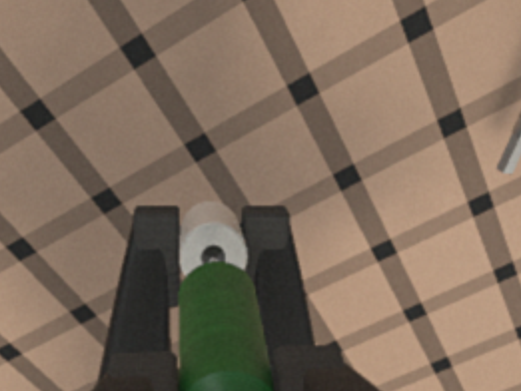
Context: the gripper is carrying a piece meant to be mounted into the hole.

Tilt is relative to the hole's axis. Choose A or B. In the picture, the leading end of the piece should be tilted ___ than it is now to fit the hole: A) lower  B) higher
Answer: A
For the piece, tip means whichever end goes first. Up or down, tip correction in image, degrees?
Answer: Down 9.0°
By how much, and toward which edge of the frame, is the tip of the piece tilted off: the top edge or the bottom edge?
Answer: 9.0° toward the top edge
